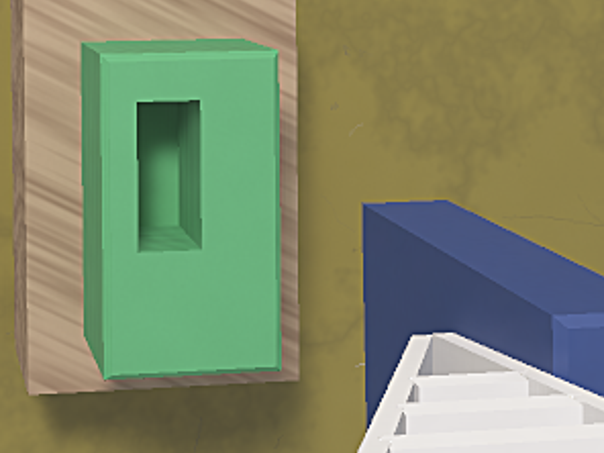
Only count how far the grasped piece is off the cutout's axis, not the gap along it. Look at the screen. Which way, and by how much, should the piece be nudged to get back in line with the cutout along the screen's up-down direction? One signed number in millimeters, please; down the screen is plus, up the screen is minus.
+2 mm
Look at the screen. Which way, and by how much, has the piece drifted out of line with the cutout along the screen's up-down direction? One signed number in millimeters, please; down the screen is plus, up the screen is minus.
-2 mm
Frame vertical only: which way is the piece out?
Toward the top
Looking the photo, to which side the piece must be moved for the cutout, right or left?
Left
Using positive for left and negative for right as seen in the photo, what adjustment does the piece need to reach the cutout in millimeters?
+5 mm
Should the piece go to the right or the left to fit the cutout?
It should go to the left.
